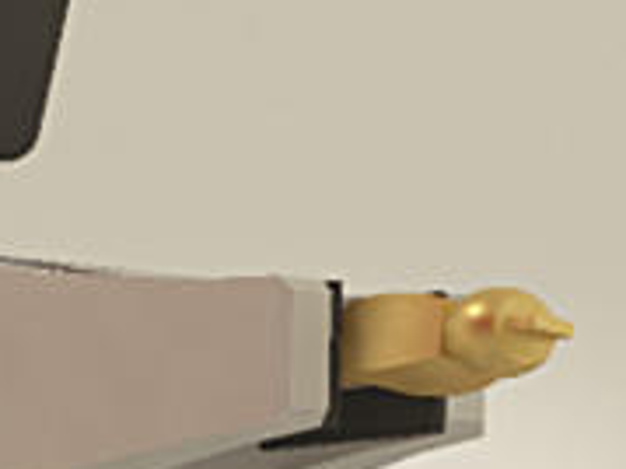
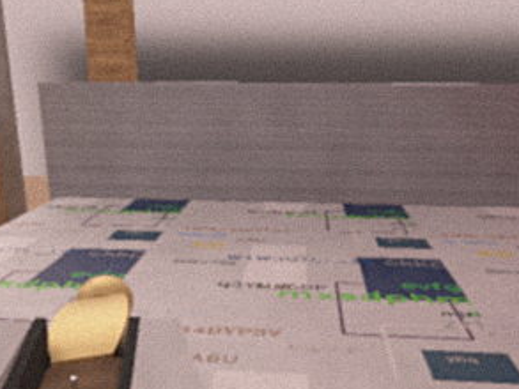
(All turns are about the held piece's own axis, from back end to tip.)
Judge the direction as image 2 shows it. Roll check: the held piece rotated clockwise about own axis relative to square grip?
No

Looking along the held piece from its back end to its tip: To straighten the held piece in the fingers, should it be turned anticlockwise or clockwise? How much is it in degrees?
Clockwise, 9°

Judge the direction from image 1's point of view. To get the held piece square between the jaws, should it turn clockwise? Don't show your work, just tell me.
No
